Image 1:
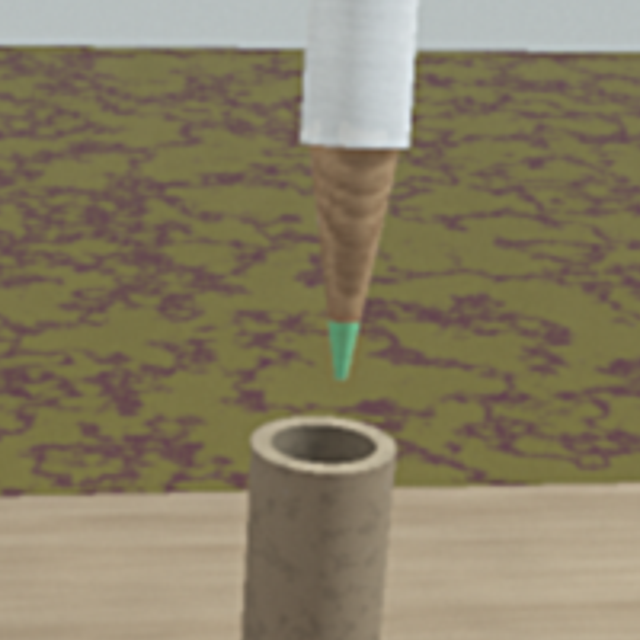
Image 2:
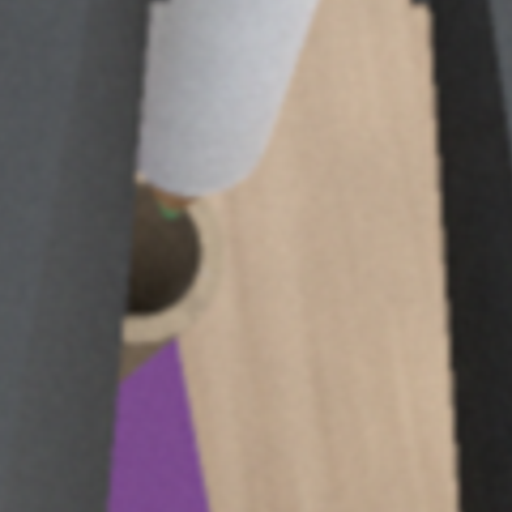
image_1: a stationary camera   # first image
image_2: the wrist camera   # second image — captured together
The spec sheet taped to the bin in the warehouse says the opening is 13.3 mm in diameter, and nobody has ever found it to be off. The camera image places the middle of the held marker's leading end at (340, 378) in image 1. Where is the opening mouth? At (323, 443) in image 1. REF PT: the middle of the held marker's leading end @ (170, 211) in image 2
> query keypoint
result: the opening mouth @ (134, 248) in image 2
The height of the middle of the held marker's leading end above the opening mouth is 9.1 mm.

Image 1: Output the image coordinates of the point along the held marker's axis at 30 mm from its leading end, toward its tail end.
(355, 130)

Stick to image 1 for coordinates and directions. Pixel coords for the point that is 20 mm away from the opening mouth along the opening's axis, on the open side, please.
(334, 289)

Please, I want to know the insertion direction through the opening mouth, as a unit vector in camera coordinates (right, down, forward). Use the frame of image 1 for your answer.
[-0.04, 0.93, 0.35]

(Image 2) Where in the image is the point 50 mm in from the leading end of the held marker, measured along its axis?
(215, 38)

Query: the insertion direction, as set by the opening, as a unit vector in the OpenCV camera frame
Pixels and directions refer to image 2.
[-0.28, 0.38, 0.88]

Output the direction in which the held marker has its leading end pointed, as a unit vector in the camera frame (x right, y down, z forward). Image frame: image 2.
[-0.10, 0.40, 0.91]

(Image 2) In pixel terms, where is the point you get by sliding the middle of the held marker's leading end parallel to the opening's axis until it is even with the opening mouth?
(146, 234)

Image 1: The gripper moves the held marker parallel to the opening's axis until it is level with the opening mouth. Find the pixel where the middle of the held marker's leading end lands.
(335, 447)

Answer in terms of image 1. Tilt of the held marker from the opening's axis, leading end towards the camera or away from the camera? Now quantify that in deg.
Towards, 10°

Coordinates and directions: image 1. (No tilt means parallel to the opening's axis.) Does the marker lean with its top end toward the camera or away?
away

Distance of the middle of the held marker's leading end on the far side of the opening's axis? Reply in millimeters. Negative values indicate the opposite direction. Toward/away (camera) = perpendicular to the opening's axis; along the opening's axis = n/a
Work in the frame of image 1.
-1.0

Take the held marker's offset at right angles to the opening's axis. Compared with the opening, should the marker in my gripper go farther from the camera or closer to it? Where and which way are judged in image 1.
It should go farther from the camera.

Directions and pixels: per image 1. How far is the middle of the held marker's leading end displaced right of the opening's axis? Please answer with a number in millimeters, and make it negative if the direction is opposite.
+1.5

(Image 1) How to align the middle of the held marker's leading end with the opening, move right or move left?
Left

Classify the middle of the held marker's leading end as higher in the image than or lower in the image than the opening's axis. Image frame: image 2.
Higher

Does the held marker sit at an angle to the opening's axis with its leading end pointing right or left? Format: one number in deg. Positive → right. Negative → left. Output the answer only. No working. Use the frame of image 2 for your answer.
+10
